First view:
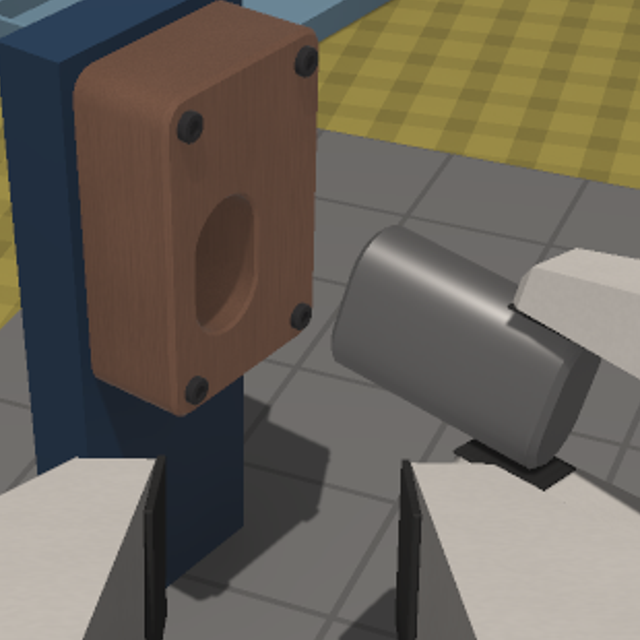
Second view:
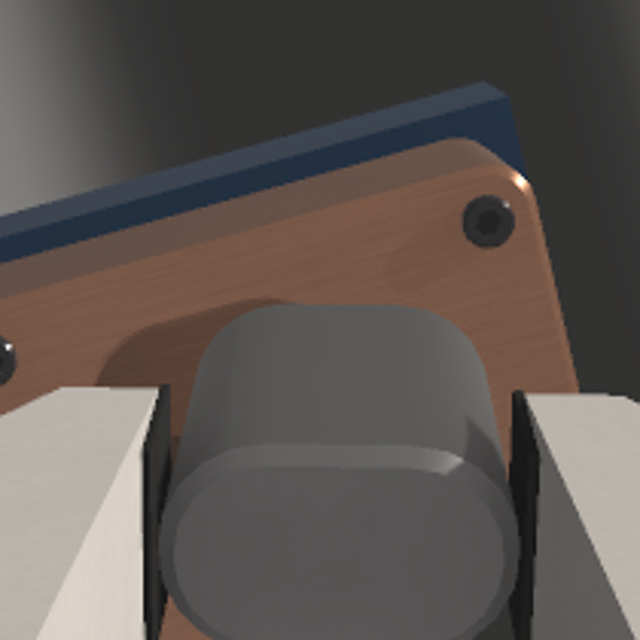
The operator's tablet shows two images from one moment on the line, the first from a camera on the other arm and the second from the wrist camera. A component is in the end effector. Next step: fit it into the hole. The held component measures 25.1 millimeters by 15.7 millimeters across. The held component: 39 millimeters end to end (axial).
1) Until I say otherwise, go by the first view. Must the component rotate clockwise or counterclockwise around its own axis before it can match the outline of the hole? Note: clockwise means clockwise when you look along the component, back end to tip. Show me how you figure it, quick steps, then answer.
Across its tip, its midline runs from (343, 352) to (383, 229)
Matched to the hole, that would run from (353, 346) to (373, 235)
So it's rolled about 15° clockwise
=> Counterclockwise

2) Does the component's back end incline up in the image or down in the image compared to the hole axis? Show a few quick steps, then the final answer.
Tip at (363, 292)
30 mm back along its center line: (519, 374)
If it were straight, that would be at (522, 355)
The difference has a component of 19.1 px down in the image
At about 6.52 px/mm, that's 19.1 / 6.52 = 2.9 mm
Its back end leans asin(2.9 / 30) = 6° that way, so its tip points up in the image
=> Down

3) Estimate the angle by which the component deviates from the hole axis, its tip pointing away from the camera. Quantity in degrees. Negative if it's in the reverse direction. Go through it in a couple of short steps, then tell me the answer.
If it were straight, the component would be seen about 62° from end-on
It's seen about 67° from end-on
Its back end leans 67 - 62 = 5° away from the camera, so its tip points toward the camera
=> -5

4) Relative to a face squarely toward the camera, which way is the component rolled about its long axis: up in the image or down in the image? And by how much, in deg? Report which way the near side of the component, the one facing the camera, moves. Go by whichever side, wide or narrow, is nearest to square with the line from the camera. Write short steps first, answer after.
Across its tip, its midline runs from (343, 352) to (383, 229)
Square to the camera, that would run from (330, 353) to (396, 230)
So it's rolled about 24° down in the image
=> Down, 24°

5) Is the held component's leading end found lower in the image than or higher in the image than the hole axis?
Higher

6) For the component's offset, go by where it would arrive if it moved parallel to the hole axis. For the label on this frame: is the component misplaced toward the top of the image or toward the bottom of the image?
Top

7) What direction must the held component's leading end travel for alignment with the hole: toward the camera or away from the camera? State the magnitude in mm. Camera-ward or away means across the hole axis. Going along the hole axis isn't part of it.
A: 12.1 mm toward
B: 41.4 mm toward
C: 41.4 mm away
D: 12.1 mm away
D

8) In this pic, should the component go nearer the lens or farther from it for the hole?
Farther

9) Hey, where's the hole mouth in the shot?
(227, 265)

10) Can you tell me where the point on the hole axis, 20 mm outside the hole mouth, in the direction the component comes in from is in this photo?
(317, 302)

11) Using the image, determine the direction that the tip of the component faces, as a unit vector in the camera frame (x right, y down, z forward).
[-0.78, -0.48, 0.40]

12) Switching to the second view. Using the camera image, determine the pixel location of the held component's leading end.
(341, 389)

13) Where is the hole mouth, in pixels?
(218, 396)

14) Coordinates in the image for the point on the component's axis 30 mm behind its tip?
(339, 511)

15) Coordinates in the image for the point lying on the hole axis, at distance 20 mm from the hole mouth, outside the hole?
(231, 451)

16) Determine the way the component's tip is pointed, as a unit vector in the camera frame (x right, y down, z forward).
[0.04, -0.33, 0.94]

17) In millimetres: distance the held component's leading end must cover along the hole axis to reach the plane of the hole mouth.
34.1 mm

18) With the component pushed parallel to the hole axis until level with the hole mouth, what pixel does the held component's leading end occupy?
(301, 304)

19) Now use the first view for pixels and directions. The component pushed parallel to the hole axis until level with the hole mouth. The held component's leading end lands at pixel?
(201, 227)

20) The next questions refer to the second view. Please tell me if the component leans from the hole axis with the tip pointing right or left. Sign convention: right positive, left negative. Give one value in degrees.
7
